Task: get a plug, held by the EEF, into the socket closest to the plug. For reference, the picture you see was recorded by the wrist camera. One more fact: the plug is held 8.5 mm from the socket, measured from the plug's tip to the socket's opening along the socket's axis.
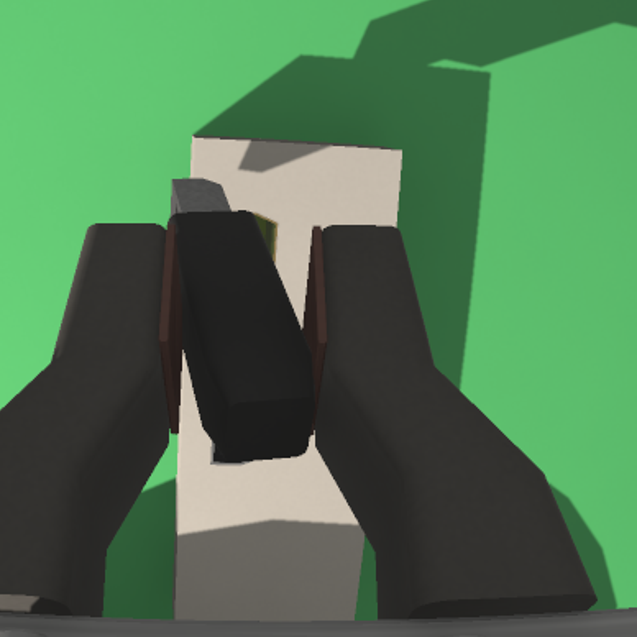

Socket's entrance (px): (249, 242)
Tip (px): (195, 201)
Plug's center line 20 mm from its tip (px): (219, 277)
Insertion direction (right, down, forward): [-0.08, -0.24, 0.97]
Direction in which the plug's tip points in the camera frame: [-0.19, -0.60, 0.78]
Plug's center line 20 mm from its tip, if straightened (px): (201, 218)
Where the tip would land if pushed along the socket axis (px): (193, 195)
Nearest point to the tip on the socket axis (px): (254, 250)

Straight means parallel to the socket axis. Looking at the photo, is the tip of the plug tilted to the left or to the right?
To the left.

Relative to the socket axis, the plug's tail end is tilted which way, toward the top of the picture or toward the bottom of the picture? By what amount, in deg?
23° down

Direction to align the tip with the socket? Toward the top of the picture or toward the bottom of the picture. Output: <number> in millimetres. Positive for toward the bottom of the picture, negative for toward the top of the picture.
+7.4

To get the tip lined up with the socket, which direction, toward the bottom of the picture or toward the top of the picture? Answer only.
Down

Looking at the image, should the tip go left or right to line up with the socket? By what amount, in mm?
8.7 mm right

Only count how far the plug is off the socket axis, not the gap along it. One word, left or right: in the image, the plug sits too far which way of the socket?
left
